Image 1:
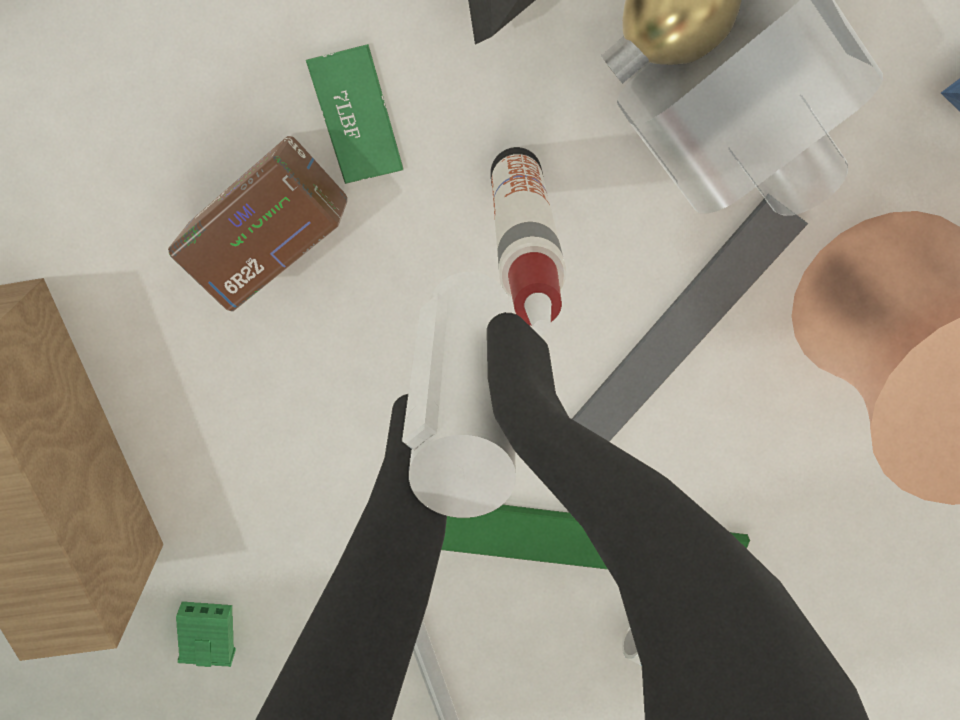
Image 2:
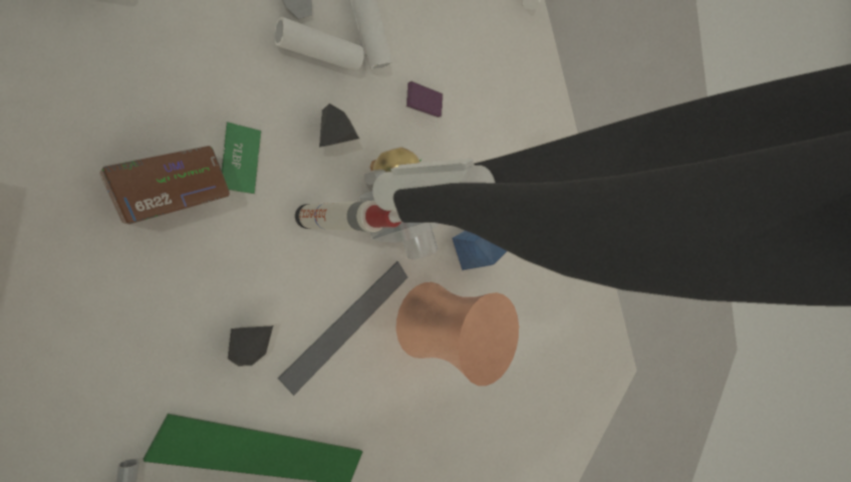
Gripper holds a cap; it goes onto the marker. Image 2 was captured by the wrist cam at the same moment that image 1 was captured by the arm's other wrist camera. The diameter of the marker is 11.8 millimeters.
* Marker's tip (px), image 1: (541, 327)
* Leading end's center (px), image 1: (469, 306)
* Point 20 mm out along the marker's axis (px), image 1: (549, 375)
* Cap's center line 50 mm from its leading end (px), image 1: (463, 463)
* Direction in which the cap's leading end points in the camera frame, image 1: [0.01, -0.54, 0.84]
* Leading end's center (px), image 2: (388, 191)
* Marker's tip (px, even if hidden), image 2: (408, 216)
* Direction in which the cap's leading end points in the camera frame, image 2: [-0.63, -0.08, 0.77]
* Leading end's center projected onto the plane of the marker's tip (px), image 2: (386, 191)
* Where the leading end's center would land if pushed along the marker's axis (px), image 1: (469, 302)
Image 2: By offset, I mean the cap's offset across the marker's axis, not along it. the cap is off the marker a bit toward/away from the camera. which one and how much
toward, 11.6 mm
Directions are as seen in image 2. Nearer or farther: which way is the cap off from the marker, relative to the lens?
Nearer
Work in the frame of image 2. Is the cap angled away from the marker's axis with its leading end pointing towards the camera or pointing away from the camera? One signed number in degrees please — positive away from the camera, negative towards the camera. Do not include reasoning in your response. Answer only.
2
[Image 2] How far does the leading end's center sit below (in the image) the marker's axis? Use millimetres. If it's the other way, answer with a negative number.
-11.2
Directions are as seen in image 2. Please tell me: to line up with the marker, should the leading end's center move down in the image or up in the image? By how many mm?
Down, 11.2 mm
